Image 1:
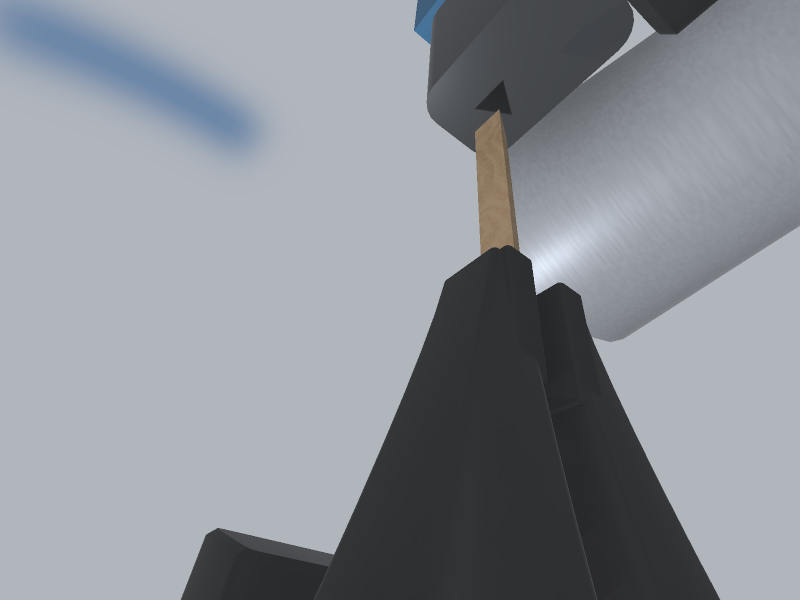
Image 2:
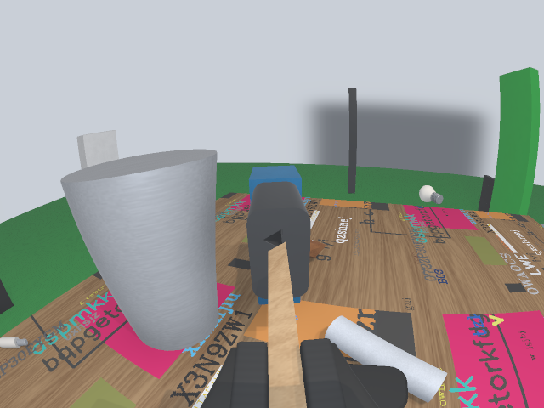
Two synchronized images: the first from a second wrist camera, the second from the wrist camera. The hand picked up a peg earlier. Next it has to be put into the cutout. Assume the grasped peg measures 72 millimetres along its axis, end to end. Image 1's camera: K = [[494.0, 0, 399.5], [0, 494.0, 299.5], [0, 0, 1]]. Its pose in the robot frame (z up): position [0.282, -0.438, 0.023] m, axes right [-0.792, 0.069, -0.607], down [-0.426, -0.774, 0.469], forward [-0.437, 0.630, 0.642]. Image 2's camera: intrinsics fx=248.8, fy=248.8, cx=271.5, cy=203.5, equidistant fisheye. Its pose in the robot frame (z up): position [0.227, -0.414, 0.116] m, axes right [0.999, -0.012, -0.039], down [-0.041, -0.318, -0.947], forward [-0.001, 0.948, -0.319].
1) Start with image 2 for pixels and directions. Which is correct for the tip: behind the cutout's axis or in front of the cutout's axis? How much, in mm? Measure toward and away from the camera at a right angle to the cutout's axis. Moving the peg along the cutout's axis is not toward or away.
0.8 mm in front
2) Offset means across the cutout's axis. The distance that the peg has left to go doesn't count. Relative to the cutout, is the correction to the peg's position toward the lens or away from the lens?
Away from the lens
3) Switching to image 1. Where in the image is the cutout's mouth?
(496, 101)
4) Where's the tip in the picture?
(493, 126)
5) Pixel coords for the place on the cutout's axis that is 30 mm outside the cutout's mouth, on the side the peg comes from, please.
(504, 171)
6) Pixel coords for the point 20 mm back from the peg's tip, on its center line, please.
(497, 176)
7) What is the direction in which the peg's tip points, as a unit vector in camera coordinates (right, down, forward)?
[0.07, -0.77, 0.63]
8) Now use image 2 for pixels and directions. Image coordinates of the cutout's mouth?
(276, 239)
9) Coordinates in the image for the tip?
(279, 250)
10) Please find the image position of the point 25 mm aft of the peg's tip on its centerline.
(282, 289)
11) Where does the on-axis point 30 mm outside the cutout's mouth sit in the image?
(278, 279)
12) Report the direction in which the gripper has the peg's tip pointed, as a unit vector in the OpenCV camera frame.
[-0.01, -0.32, 0.95]
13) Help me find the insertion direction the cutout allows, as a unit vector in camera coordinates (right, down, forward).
[-0.01, -0.32, 0.95]
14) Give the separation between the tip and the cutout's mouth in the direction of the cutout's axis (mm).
11.9
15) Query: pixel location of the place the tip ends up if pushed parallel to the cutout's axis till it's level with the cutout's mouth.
(278, 237)
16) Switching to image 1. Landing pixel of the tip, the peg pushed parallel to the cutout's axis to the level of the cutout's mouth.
(491, 101)
